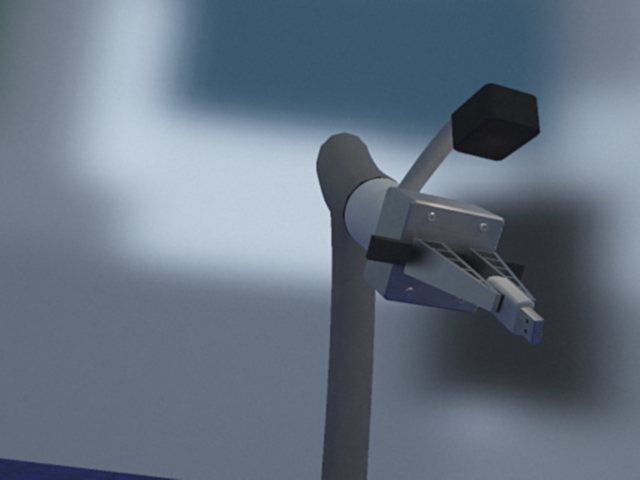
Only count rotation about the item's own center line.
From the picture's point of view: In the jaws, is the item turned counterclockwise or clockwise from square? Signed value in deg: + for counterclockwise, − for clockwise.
+16
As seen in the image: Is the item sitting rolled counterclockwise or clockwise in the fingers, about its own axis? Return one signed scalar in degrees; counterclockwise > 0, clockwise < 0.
+16
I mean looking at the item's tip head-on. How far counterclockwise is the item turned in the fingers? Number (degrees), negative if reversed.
+16
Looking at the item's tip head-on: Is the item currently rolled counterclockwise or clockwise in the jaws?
counterclockwise
